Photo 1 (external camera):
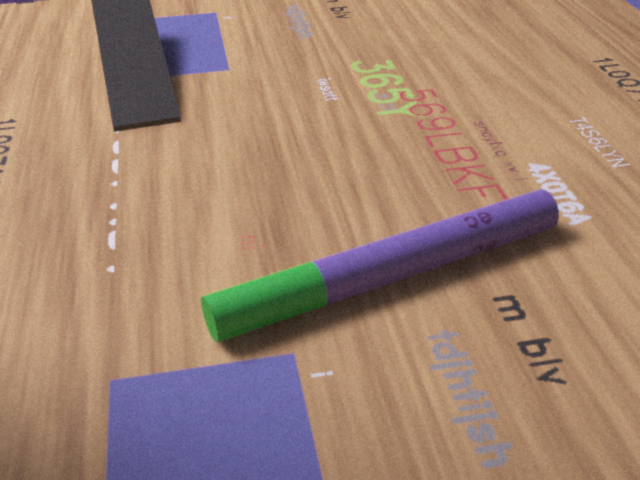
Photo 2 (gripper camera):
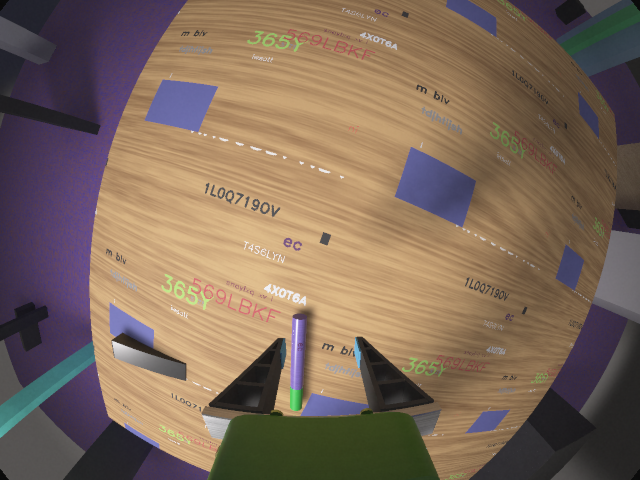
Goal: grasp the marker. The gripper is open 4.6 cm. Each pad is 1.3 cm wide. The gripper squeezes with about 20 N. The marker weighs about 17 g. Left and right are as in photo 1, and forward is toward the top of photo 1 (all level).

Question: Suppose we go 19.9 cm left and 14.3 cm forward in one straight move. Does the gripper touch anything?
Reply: No.
